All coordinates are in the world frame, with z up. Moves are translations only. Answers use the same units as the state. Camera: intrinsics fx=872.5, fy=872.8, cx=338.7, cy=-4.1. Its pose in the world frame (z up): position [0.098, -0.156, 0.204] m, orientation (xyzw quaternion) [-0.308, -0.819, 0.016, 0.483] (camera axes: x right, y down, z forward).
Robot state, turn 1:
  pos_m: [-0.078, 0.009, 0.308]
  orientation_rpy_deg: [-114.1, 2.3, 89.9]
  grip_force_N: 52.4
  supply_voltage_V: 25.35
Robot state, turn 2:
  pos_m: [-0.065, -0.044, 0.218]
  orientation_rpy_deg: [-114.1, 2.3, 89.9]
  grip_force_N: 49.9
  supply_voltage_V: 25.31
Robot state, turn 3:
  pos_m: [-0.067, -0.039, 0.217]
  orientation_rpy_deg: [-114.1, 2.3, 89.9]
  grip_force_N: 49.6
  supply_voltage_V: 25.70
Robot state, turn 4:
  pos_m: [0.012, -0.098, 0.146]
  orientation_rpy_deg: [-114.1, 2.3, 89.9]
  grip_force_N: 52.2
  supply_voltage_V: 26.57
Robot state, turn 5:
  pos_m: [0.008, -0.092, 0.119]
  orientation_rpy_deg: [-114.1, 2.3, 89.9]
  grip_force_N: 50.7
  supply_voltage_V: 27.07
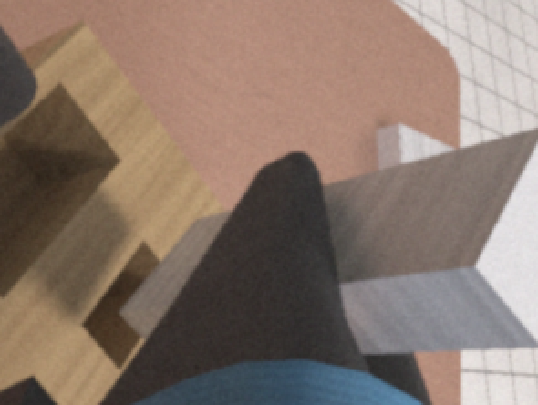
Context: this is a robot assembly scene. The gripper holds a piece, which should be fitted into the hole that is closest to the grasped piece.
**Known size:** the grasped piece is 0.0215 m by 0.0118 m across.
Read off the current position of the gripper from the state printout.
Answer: [0.008, -0.092, 0.119]
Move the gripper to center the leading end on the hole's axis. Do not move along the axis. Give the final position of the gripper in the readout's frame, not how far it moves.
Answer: [0.005, -0.088, 0.119]
